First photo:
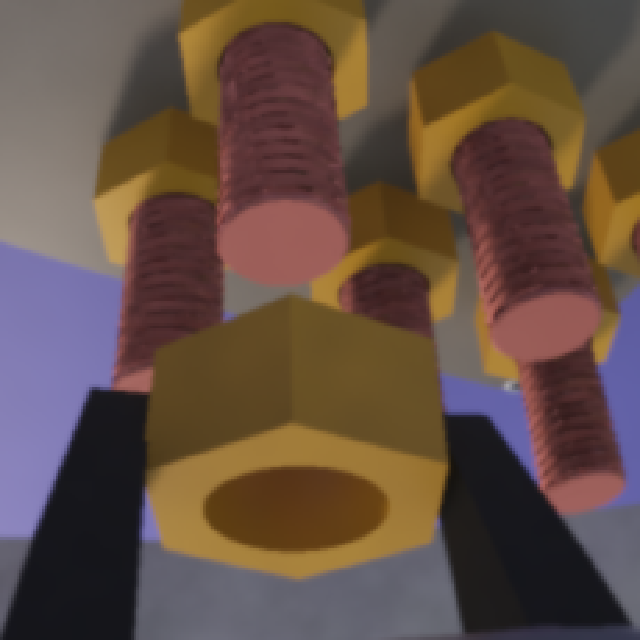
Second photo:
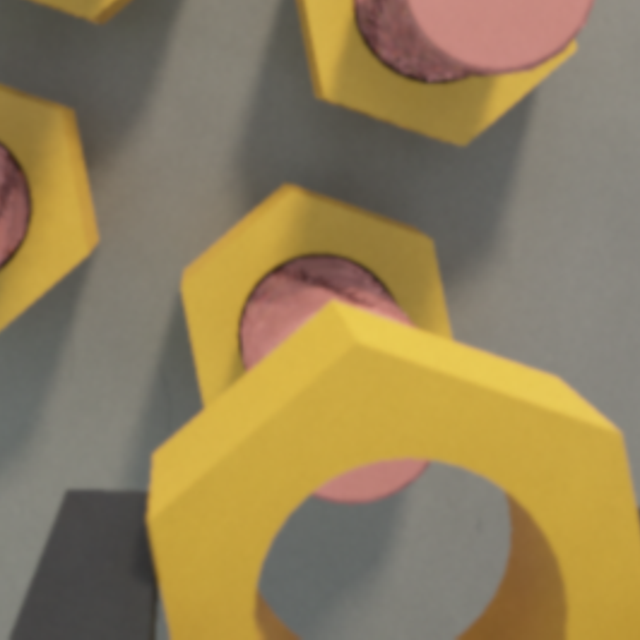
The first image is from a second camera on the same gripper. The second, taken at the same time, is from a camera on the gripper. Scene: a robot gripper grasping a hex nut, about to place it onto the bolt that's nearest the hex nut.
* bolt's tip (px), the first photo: (283, 245)
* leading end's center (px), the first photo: (296, 390)
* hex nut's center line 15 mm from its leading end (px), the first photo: (296, 497)
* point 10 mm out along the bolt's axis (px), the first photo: (285, 299)
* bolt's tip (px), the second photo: (350, 406)
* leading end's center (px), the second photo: (377, 530)
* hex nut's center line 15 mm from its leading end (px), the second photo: (406, 602)
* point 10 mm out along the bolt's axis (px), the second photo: (360, 430)
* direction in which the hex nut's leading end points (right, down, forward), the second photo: [0.02, -0.01, 1.00]
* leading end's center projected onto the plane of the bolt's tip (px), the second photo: (346, 445)
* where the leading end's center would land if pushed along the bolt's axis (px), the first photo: (290, 227)
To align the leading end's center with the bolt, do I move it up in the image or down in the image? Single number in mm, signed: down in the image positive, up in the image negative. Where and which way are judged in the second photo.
-3.8
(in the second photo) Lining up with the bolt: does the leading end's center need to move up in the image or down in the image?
up
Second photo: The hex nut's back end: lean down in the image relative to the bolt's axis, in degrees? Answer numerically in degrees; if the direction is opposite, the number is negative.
1
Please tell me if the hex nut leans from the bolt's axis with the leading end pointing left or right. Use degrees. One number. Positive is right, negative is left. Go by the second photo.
-1
